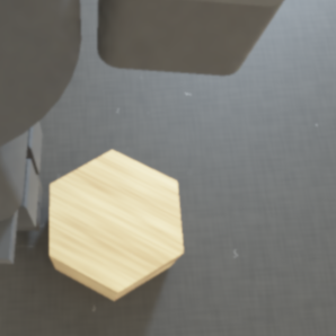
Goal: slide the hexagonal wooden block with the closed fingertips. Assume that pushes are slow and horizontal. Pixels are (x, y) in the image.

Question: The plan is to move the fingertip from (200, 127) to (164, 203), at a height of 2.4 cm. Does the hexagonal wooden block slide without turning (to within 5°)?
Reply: No
